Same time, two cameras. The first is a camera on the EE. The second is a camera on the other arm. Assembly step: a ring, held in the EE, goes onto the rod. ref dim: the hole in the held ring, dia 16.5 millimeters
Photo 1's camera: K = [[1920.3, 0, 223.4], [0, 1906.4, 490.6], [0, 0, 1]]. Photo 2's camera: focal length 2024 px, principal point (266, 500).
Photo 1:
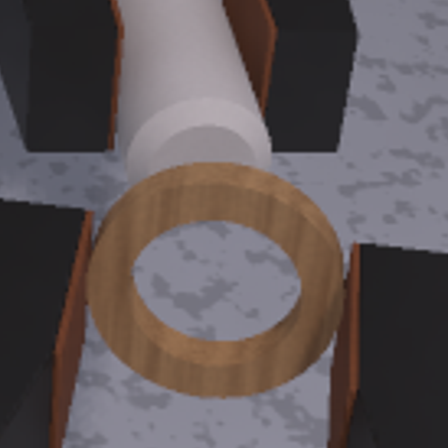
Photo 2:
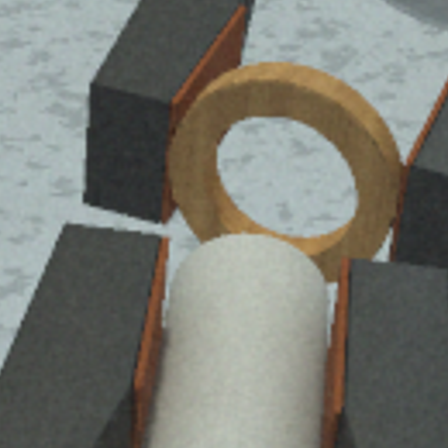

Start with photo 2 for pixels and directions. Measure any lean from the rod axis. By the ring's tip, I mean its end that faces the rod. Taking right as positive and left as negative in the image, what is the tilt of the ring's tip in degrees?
-14°

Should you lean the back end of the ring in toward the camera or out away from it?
away

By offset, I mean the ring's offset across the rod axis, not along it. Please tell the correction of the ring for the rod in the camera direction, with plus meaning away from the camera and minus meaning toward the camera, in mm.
+1 mm

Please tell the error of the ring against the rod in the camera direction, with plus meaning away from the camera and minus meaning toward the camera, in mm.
-1 mm

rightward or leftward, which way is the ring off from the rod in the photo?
rightward

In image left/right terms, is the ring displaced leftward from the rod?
No

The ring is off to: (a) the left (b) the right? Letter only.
b
